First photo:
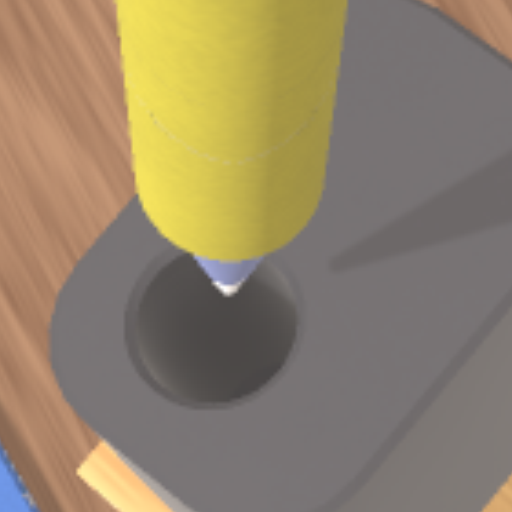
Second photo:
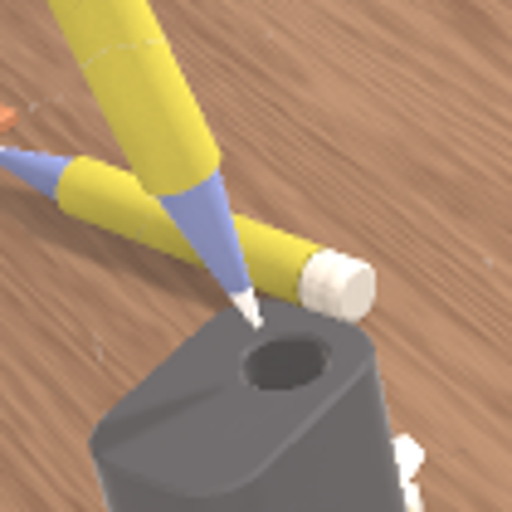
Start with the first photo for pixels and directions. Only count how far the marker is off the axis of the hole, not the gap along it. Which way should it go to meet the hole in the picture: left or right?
Left
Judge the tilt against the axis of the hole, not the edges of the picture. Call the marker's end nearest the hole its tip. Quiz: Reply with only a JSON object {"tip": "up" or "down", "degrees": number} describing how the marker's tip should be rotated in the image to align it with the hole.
{"tip": "down", "degrees": 2}
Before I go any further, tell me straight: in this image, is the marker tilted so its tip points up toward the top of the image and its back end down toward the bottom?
Yes
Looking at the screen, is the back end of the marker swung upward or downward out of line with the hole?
downward
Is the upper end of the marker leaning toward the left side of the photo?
No
